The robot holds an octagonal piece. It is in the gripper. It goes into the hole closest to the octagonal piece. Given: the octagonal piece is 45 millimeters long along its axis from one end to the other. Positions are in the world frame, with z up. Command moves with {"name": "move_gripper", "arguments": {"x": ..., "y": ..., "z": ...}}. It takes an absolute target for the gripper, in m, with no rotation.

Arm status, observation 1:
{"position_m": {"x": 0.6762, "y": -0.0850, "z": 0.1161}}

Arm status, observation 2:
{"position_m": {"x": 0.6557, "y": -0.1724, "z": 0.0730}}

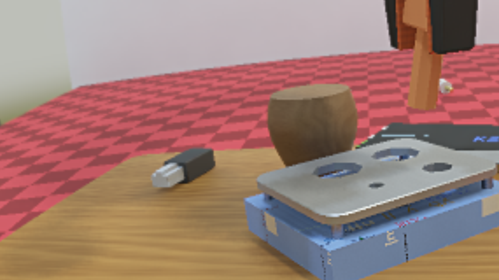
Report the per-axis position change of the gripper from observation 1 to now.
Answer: {"x": -0.0205, "y": -0.0874, "z": -0.0431}
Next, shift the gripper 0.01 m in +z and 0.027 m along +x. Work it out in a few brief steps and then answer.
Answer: Now at {"x": 0.6557, "y": -0.1724, "z": 0.0730}
Move by {"x": 0.0270, "y": 0.0000, "z": 0.0100}
x: 0.6557 + 0.0270 = 0.6827
y: -0.1724 + 0.0000 = -0.1724
z: 0.0730 + 0.0100 = 0.0830
So: {"name": "move_gripper", "arguments": {"x": 0.6827, "y": -0.1724, "z": 0.0830}}
